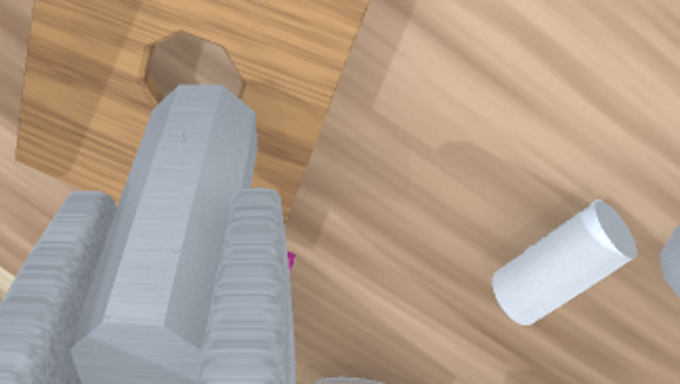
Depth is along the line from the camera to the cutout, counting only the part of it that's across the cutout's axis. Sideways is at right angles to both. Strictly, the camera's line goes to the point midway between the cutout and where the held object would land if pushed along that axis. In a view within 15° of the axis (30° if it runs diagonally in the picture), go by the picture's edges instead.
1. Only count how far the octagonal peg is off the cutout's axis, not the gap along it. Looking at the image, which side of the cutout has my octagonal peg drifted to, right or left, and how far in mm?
Right, 6.9 mm

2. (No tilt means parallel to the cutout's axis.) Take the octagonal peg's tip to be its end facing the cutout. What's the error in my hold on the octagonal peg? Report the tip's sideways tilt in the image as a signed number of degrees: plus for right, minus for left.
-9°

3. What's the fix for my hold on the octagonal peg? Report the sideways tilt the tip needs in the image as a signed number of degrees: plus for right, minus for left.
9°

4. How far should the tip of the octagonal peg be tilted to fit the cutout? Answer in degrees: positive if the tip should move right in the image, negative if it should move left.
+9°
